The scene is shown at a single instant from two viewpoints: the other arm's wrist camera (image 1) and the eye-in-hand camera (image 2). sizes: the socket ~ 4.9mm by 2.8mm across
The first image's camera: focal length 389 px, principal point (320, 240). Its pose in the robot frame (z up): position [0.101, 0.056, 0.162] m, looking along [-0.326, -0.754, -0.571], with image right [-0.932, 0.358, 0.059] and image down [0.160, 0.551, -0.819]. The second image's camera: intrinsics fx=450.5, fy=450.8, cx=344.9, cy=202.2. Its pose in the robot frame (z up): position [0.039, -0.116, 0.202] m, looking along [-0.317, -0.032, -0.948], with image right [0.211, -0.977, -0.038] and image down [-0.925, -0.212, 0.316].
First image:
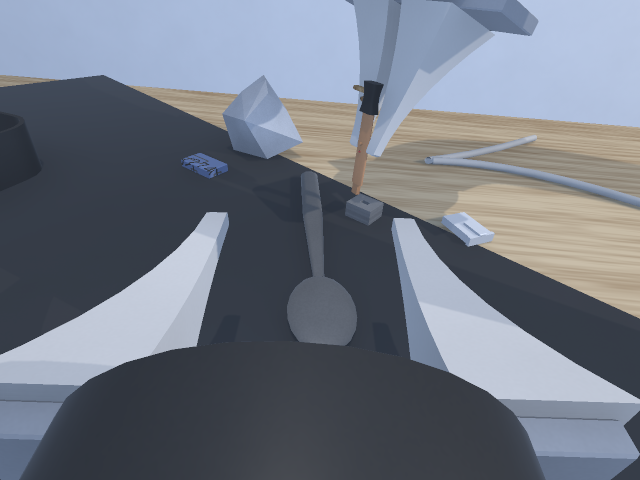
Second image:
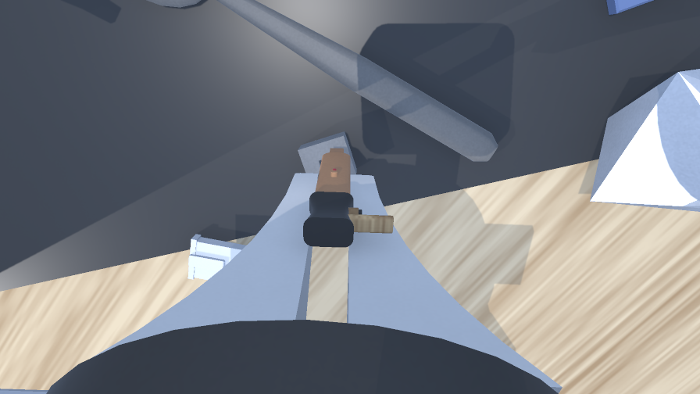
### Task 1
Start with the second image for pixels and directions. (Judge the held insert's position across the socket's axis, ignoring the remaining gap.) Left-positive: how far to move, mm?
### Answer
3.6 mm
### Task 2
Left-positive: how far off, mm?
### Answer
-3.6 mm
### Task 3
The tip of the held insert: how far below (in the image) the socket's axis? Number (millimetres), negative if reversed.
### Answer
-5.0
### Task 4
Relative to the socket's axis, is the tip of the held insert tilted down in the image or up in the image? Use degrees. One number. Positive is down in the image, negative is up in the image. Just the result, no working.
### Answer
-4
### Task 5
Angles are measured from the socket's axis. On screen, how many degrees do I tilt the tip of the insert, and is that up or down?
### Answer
4°, down
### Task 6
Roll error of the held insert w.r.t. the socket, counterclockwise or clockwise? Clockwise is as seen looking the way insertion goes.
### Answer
clockwise
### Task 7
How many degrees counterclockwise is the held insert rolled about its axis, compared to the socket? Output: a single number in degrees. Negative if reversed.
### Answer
-20
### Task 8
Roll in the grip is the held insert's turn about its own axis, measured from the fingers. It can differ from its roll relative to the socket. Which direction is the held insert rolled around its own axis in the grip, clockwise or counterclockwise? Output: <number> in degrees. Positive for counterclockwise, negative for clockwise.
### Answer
0
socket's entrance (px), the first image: (365, 202)
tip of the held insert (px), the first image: (355, 193)
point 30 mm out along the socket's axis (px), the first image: (372, 151)
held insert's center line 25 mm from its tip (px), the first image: (362, 149)
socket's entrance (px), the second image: (327, 162)
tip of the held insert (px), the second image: (337, 151)
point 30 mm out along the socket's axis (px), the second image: (318, 188)
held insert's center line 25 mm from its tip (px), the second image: (334, 177)
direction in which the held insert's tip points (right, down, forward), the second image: [0.01, -0.39, 0.92]
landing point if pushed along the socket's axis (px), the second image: (337, 147)
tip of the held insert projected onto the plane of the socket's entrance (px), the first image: (354, 201)
